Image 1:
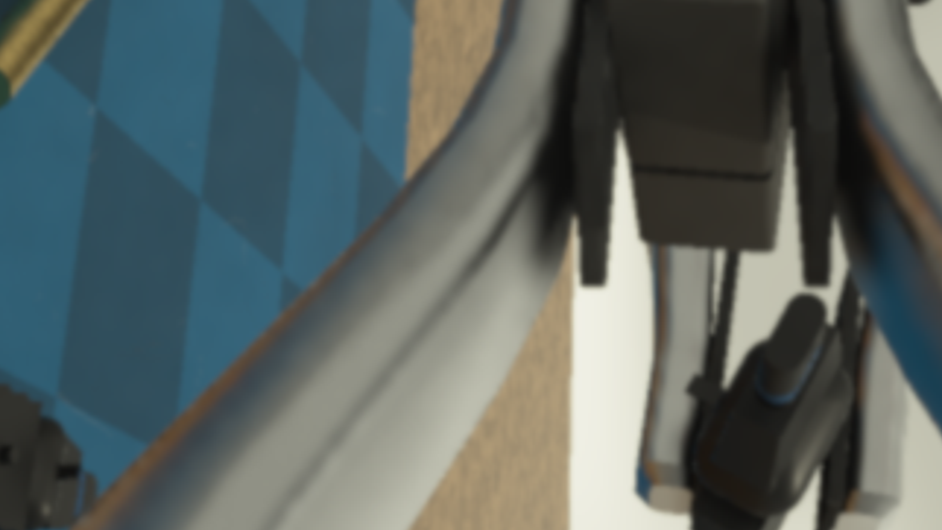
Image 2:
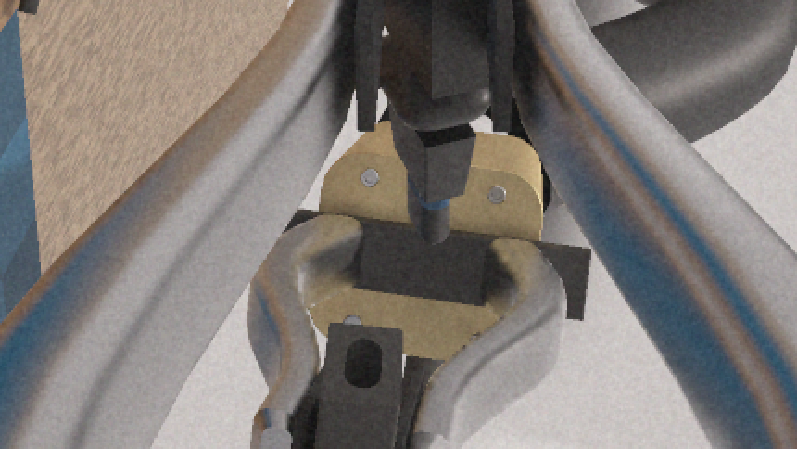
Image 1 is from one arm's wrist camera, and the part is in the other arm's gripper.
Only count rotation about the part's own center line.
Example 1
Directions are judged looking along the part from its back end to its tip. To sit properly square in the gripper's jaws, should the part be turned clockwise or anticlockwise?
clockwise
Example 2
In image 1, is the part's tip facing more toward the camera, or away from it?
toward
